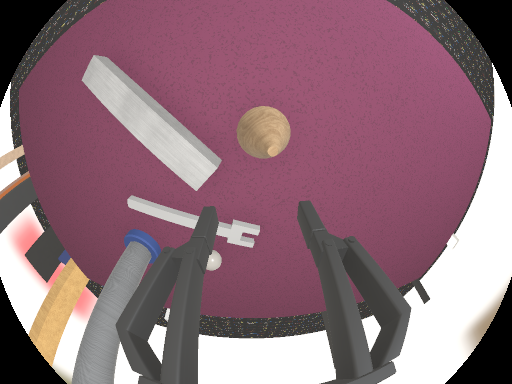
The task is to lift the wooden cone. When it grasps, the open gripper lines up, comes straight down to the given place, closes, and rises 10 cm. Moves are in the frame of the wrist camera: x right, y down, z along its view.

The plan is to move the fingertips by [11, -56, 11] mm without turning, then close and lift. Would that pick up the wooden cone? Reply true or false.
true

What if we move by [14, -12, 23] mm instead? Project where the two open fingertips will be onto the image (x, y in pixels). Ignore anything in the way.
[238, 198] and [306, 194]

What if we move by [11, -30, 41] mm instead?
[237, 180] and [298, 177]

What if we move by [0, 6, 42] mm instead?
[226, 215] and [287, 212]

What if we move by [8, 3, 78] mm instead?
[238, 208] and [288, 205]
